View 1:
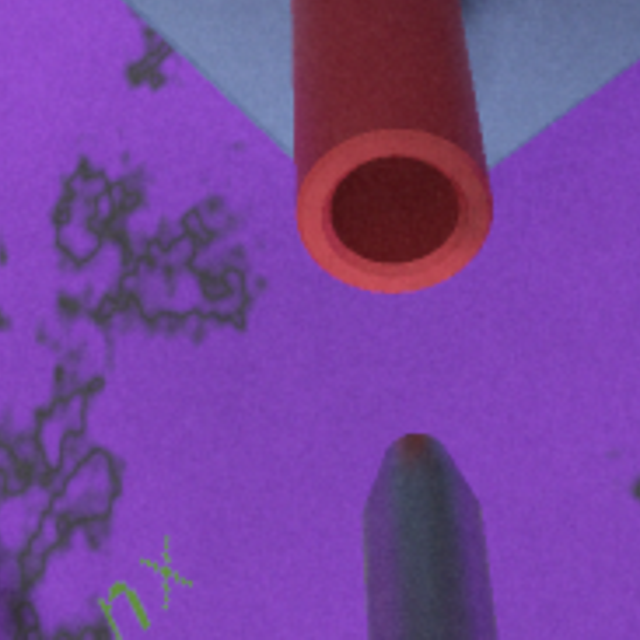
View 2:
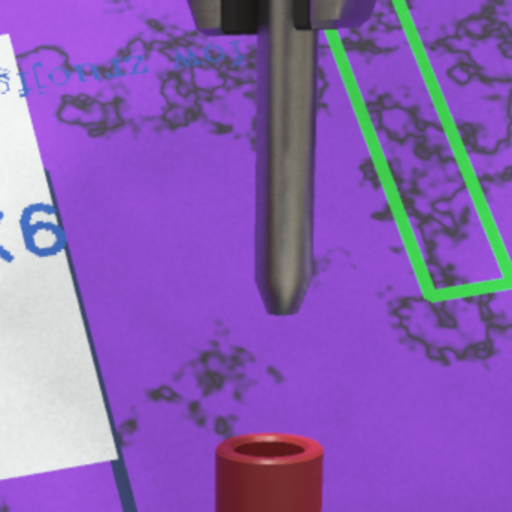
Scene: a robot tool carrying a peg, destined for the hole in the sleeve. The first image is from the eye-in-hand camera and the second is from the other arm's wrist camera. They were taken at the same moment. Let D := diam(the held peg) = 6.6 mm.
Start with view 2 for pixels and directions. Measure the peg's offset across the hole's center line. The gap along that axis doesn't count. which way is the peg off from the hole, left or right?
right
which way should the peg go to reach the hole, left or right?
left
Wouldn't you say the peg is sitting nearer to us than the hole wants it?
No
